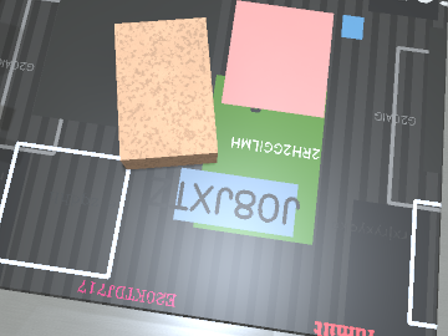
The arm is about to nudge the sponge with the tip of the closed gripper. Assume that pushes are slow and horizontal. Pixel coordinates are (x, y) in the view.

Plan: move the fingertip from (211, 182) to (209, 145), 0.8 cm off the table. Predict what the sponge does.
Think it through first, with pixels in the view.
In the view, it goes mostly up.
The center of mass is at (166, 94).
The push's line passes right of the center of mass.
Pushing up, right of the center of mass, turns it counterclockwise.
Answer: It slides, and turns counterclockwise by about 10° (seen from above).
